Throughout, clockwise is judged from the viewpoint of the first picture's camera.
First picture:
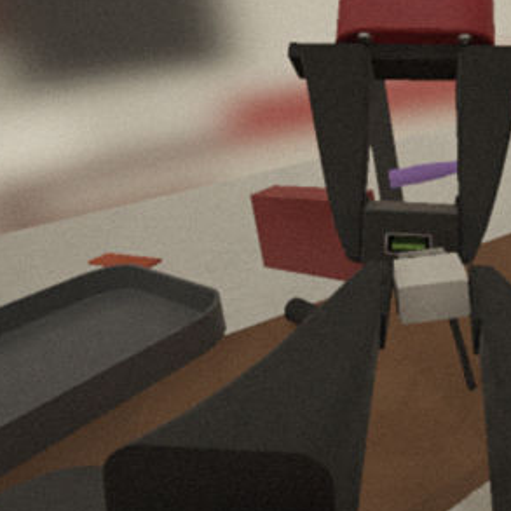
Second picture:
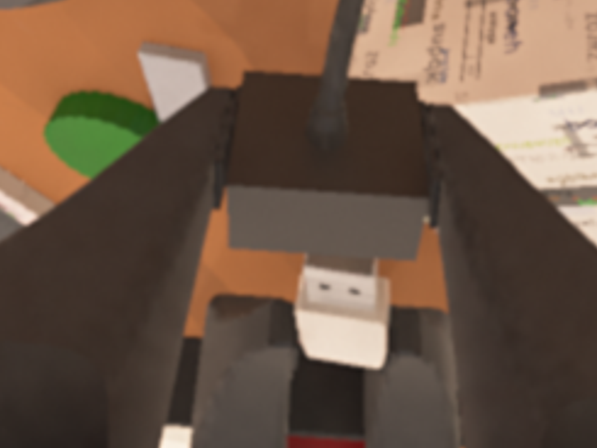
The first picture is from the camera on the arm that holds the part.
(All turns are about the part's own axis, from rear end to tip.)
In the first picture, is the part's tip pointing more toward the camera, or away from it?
Away
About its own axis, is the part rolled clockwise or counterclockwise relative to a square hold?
Counterclockwise
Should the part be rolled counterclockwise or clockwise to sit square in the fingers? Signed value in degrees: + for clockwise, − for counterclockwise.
8
